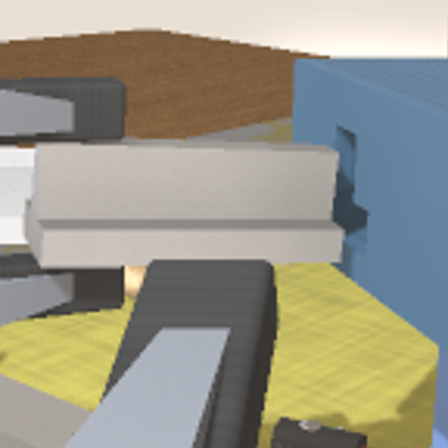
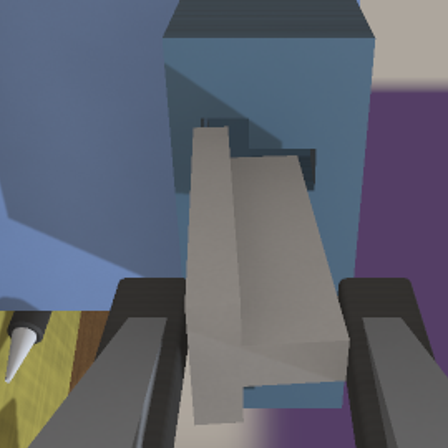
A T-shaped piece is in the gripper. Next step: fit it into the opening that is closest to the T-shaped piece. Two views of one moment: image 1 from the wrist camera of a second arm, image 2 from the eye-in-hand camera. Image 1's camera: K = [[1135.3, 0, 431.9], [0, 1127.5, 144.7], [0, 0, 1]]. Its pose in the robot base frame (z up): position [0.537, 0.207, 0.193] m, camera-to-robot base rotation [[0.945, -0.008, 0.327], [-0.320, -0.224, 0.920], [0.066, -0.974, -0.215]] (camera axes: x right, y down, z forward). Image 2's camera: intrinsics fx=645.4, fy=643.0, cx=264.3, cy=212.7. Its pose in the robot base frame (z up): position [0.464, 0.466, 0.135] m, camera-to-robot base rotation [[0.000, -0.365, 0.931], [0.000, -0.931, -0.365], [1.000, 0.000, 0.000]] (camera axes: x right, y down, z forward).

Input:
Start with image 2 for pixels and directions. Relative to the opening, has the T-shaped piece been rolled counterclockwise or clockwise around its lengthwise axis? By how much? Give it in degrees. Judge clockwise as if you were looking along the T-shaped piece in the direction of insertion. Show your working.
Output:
Across its tip, its midline runs from (196, 174) to (296, 171)
Matched to the opening, that would run from (196, 174) to (296, 171)
So it's rolled about 0°
Final answer: 0°
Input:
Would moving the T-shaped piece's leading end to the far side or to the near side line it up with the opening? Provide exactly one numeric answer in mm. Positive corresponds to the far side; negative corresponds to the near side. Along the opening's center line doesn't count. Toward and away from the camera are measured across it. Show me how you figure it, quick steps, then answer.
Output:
Image 2: tip at (246, 172), opening at (259, 170)
Image 1: tip at (326, 198), opening at (343, 186)
Let g be the gap along the axis, d the offset away from image 2's camera, and s the offset to the right in image 2
s ≈ -2.7 mm
In image 2 it looks 0.6 mm out along the axis: 0.47 g + 0.88 d + 0.02 s = 0.6
In image 1 it looks 3.7 mm out along the axis: 0.91 g - 0.39 d - 0.13 s = 3.7
Solving: g = 3.3 mm, d = -1.0 mm
Final answer: 1.0
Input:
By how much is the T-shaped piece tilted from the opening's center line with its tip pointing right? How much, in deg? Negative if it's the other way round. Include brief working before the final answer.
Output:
Tip at (246, 172)
50 mm back along its center line: (265, 331)
If it were straight, that would be at (238, 338)
The difference has a component of 26.9 px right
At about 7.08 px/mm, that's 26.9 / 7.08 = 3.8 mm
Its back end leans asin(3.8 / 50) = 4° that way, so its tip points left
Final answer: -4
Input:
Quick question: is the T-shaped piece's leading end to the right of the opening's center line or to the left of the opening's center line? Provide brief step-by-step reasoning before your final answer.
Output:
Tip at (246, 172), opening at (259, 170)
Gap along the axis ≈ 3.3 mm
Pushed straight in, it lands at (247, 165)
Its miss has a component of 12.6 px left
Scale that way ≈ 4.71 px/mm
Offset = 12.6 / 4.71 = 2.7 mm
Final answer: Left
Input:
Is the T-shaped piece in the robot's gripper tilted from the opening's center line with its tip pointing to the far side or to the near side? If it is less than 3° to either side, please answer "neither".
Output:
neither
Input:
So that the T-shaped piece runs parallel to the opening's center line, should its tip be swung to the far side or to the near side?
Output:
Near side
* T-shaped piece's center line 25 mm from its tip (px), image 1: (207, 196)
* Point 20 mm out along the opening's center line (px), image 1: (250, 192)
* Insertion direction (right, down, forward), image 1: [0.87, -0.05, 0.48]
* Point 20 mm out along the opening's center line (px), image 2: (258, 220)
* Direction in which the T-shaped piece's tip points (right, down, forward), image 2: [-0.08, -0.50, 0.86]
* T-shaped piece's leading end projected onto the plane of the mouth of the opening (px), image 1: (340, 197)
